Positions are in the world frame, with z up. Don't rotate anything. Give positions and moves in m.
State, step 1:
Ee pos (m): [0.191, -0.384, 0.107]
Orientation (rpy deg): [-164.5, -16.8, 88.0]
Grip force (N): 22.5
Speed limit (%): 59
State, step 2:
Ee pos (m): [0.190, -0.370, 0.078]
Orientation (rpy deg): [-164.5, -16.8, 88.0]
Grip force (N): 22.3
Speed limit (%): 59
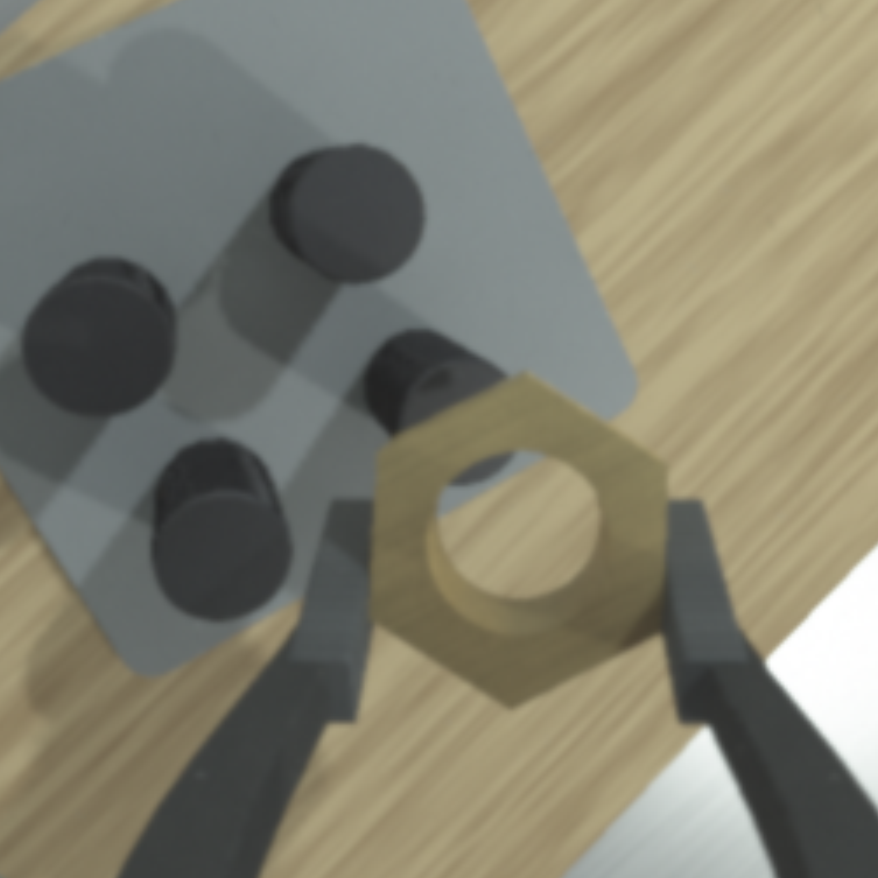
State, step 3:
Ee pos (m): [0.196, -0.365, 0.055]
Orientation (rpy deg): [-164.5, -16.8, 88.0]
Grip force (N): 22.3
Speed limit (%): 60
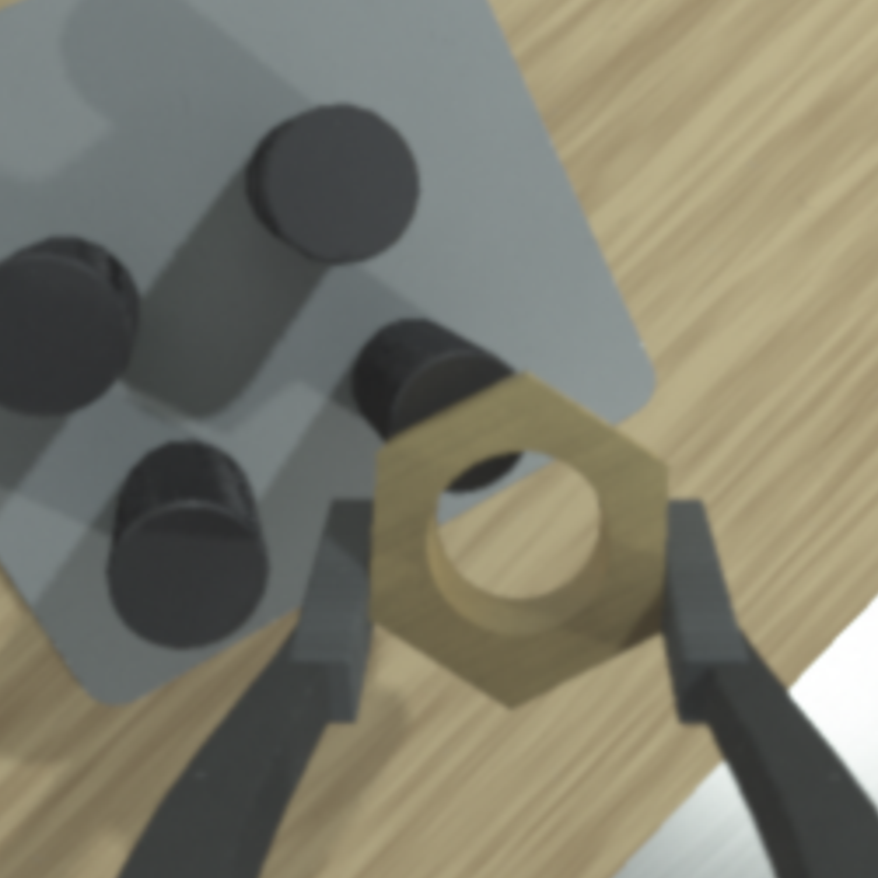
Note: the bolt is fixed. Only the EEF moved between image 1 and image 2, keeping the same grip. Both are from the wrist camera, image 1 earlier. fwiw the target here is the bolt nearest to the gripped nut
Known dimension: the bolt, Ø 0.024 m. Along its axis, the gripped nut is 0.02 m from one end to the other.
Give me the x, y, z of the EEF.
[0.196, -0.365, 0.055]
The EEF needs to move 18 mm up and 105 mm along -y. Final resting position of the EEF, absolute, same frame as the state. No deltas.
[0.196, -0.470, 0.073]
